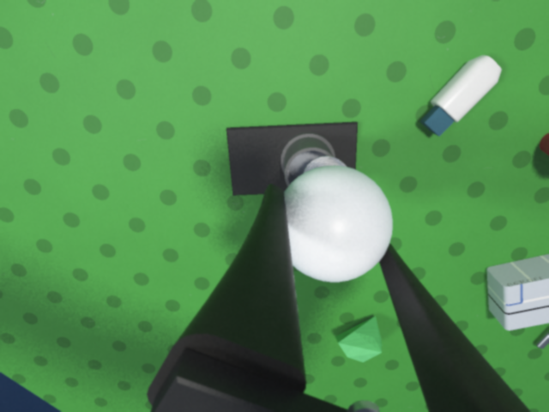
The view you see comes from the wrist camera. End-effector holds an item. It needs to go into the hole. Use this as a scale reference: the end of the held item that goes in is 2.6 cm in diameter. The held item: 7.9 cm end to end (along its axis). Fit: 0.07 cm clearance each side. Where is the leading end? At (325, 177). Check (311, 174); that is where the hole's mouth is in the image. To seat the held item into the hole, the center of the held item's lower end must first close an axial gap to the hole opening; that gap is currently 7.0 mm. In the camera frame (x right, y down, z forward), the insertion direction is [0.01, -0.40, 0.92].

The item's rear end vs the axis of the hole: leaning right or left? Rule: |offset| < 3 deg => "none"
left
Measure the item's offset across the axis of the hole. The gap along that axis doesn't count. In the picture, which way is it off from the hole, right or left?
right
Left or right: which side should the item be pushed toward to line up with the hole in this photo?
left
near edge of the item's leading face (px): (319, 157)
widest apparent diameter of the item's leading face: 43 px
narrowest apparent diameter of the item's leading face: 40 px
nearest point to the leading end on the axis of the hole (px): (312, 178)
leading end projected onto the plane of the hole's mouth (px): (324, 173)
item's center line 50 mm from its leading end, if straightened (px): (339, 215)
